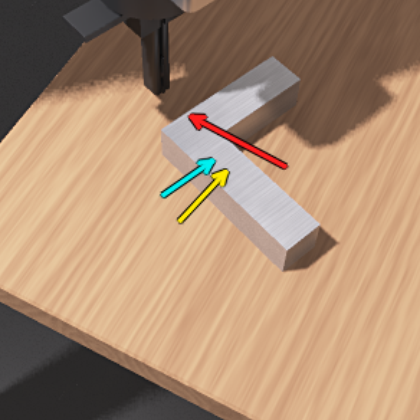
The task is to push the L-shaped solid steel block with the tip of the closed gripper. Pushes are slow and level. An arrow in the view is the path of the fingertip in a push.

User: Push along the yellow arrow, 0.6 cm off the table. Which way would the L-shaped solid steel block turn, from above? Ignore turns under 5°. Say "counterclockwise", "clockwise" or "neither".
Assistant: neither
